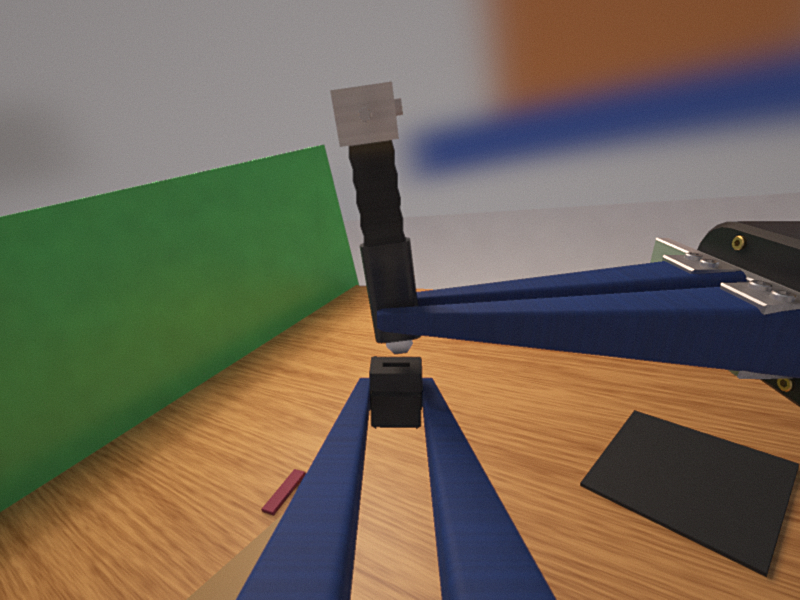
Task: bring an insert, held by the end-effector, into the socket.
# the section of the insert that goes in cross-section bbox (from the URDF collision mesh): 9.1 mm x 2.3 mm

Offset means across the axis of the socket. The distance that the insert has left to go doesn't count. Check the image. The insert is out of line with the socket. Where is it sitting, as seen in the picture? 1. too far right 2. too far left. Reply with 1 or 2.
1

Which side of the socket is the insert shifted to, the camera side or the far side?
The far side, 1.7 mm.

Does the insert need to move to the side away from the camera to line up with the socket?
No

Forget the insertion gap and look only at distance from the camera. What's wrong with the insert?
Too far from the camera.

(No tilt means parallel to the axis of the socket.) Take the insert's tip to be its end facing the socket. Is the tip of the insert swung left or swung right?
It's swung right.
